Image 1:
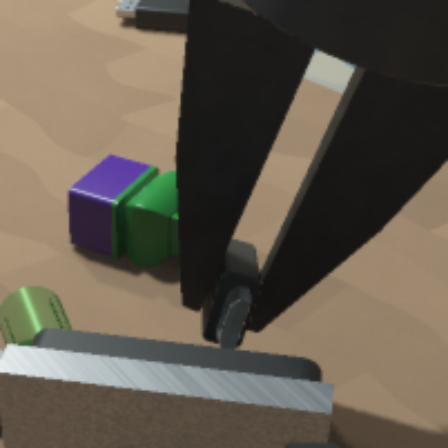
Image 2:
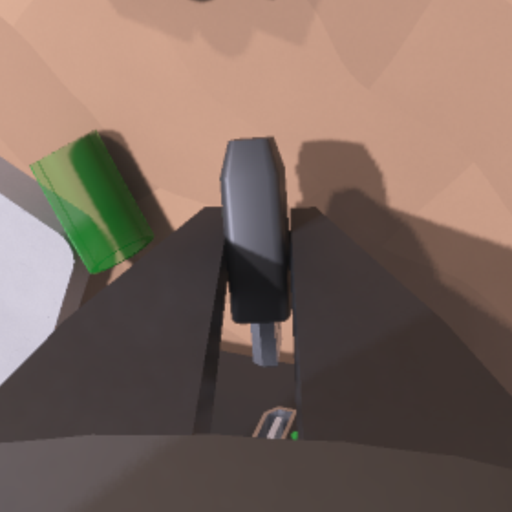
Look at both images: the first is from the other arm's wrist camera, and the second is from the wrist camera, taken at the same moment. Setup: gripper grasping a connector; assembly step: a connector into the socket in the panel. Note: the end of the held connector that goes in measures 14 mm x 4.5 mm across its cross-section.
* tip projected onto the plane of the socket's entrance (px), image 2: (268, 437)
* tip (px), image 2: (268, 353)
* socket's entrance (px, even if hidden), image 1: (220, 393)
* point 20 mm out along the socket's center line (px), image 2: (271, 357)

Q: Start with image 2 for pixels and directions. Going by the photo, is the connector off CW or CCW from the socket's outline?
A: It's off 14° CCW.

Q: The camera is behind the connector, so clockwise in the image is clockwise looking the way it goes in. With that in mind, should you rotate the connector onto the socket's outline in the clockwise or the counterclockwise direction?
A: Rotate it in the clockwise direction.
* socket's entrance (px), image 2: (271, 431)

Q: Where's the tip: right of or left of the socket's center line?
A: left

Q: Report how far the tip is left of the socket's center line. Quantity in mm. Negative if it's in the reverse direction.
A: 1
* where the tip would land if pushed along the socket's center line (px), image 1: (220, 387)
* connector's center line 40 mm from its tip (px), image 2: (251, 140)
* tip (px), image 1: (233, 326)

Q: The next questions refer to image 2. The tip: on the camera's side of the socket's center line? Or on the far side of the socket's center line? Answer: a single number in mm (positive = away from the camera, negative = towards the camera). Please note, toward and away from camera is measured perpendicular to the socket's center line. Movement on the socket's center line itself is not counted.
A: -2

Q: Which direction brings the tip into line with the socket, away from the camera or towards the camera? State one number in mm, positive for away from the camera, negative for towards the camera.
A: 2

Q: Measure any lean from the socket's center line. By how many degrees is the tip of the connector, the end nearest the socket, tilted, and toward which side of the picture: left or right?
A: 4° to the right

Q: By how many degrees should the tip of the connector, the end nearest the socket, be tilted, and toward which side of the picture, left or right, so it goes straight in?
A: 4° to the left
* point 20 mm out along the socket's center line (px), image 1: (231, 338)
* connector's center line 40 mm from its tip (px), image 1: (227, 265)

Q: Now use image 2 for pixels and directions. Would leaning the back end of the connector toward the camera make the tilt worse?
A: No

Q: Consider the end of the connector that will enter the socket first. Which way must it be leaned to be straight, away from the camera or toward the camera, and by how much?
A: Away from the camera, 16°
